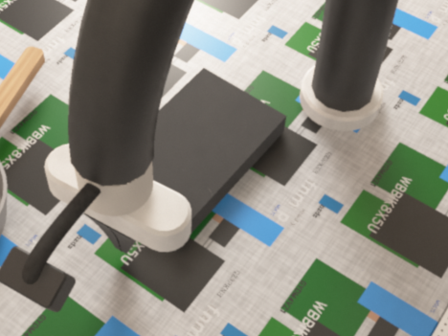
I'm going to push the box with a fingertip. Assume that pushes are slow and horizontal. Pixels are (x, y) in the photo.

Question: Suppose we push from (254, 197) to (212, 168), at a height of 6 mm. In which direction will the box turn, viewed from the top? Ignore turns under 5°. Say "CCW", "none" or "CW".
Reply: none
